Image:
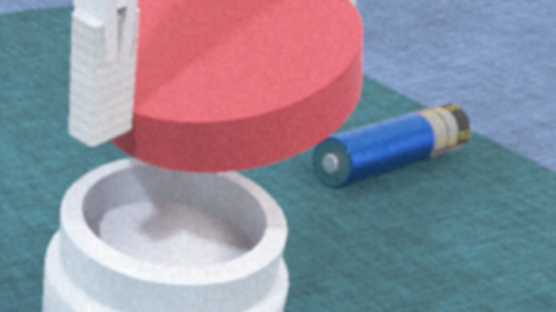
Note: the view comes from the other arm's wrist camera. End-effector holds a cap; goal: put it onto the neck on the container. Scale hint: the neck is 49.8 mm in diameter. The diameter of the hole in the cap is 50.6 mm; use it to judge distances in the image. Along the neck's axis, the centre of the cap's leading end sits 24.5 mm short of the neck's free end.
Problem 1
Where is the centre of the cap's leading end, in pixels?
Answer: [226, 91]
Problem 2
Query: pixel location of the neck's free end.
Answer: [174, 212]
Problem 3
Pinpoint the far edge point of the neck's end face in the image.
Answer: [183, 157]
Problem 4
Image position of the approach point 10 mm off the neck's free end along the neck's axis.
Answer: [179, 173]
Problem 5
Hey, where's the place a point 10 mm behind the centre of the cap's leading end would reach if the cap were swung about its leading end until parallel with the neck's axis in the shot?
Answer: [233, 47]
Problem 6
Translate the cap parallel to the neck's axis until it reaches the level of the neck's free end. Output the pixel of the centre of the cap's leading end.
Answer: [210, 191]
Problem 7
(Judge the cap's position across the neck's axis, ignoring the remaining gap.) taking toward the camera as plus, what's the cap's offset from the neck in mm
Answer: -11 mm
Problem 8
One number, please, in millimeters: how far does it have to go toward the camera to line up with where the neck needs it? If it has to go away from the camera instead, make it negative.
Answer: +11 mm
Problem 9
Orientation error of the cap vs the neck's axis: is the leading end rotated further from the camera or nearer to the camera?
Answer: Further
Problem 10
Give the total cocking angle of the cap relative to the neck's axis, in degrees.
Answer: 14.5°
